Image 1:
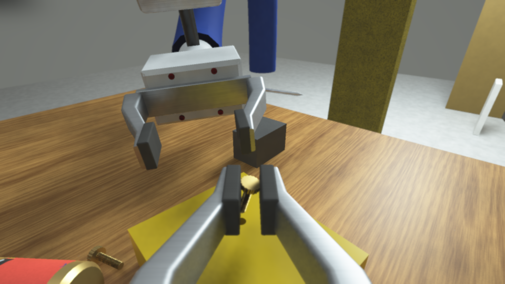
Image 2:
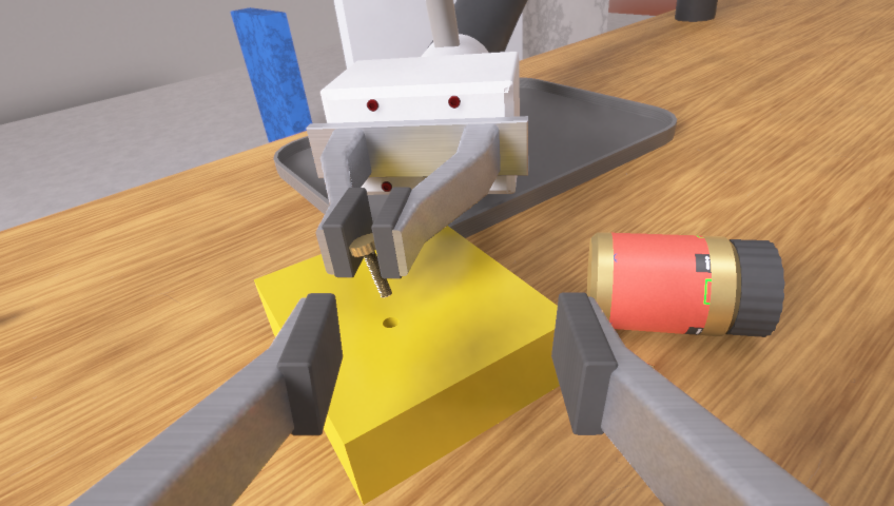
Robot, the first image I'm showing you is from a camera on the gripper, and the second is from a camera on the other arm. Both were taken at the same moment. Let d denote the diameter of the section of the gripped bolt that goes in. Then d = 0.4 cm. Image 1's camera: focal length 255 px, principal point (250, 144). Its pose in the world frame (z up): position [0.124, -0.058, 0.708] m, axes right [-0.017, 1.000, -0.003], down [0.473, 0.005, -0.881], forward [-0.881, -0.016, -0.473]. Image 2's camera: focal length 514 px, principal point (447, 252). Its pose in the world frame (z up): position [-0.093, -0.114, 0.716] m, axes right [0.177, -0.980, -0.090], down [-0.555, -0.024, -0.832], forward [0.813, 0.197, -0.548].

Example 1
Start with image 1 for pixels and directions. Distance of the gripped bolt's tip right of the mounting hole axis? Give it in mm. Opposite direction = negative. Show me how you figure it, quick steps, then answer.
Tip at (241, 210), mounting hole at (241, 221)
Gap along the axis ≈ 9.6 mm
Pushed straight in, it lands at (241, 224)
Its miss has a component of 0.5 px right
Scale that way ≈ 1.92 px/mm
Offset = 0.5 / 1.92 = 0.3 mm
So: 0.3
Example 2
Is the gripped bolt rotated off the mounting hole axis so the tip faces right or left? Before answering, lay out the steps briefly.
Tip at (241, 210)
10 mm back along its center line: (246, 196)
If it were straight, that would be at (240, 194)
The difference has a component of 5.1 px right
At about 2.08 px/mm, that's 5.1 / 2.08 = 2.5 mm
Its top leans asin(2.5 / 10) = 14° that way, so its tip points left
So: left
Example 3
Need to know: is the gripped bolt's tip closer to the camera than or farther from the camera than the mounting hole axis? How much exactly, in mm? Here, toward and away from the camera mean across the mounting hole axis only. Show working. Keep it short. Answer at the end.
Image 1: tip at (241, 210), mounting hole at (241, 221)
Image 2: tip at (386, 294), mounting hole at (390, 322)
Let g be the gap along the axis, d the offset away from image 1's camera, and s the offset to the right in image 1
s ≈ 0.2 mm
In image 1 it looks 5.3 mm out along the axis: 0.71 g + 0.71 d = 5.3
In image 2 it looks 8.7 mm out along the axis: 0.77 g - 0.61 d + 0.21 s = 8.7
Solving: g = 9.6 mm, d = -2.1 mm
So: closer, 2.1 mm
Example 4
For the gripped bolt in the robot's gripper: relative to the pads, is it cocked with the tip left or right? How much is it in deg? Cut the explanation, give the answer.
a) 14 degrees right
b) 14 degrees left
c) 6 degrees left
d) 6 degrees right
b
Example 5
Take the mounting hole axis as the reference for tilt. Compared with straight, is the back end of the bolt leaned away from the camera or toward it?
Toward the camera
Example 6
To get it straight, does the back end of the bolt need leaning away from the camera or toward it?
Away from the camera
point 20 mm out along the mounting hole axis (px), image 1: (240, 191)
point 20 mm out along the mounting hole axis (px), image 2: (380, 271)
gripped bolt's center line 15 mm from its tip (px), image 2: (369, 253)
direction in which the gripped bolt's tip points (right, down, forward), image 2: [0.31, 0.87, 0.39]
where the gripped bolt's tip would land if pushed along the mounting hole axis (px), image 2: (391, 318)
